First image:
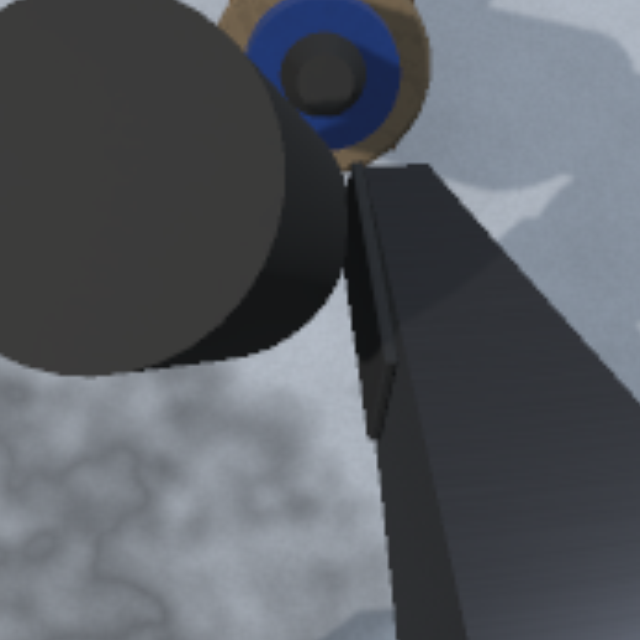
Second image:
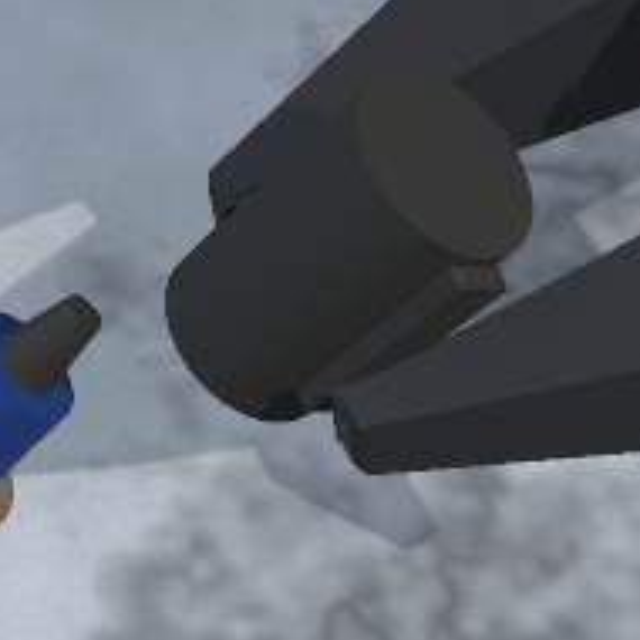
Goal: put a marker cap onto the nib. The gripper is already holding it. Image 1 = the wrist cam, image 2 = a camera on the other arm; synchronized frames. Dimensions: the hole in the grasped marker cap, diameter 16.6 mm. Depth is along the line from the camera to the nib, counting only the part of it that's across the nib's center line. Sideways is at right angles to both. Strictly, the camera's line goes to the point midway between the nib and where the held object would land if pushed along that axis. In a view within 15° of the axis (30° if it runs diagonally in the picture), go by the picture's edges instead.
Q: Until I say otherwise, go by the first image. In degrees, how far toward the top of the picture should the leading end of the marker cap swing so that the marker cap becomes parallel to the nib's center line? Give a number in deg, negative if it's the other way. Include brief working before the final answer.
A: Leading end at [214, 224]
30 mm back along its center line: [93, 179]
If it were straight, that would be at [174, 329]
The difference has a component of 143.1 px toward the top of the picture
At about 19.04 px/mm, that's 143.1 / 19.04 = 7.5 mm
Its back end leans asin(7.5 / 30) = 14° that way, so its leading end points toward the bottom of the picture
Answer: +14
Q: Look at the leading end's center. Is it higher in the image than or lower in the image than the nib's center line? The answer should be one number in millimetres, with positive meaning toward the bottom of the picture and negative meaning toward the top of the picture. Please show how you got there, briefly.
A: Leading end at [214, 224], nib at [325, 82]
Gap along the axis ≈ 10.7 mm
Pushed straight on, it lands at [223, 201]
Its miss has a component of 118.2 px toward the bottom of the picture
Scale that way ≈ 12.12 px/mm
Offset = 118.2 / 12.12 = 9.8 mm
Answer: +9.8
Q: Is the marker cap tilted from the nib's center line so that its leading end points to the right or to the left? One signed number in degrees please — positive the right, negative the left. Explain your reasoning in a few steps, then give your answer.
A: Leading end at [214, 224]
30 mm back along its center line: [93, 179]
If it were straight, that would be at [174, 329]
The difference has a component of 84.4 px to the left
At about 19.73 px/mm, that's 84.4 / 19.73 = 4.3 mm
Its back end leans asin(4.3 / 30) = 8° that way, so its leading end points to the right
Answer: +8
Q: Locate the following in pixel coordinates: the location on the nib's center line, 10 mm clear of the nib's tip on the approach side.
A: [328, 91]
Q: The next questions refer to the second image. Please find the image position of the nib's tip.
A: [85, 312]
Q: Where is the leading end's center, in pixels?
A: [247, 335]
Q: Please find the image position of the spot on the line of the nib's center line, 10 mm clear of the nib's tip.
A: [152, 253]
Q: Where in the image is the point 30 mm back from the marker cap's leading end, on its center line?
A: [435, 172]
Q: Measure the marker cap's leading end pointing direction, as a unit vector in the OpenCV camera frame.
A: [-0.51, 0.42, 0.75]
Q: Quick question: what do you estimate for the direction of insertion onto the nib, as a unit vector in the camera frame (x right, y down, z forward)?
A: [-0.66, 0.53, 0.53]
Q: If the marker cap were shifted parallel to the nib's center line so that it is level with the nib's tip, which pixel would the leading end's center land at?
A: [173, 395]
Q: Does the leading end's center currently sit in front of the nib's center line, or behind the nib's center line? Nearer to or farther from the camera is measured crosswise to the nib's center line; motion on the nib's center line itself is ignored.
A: Behind
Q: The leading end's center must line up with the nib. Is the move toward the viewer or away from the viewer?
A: Toward
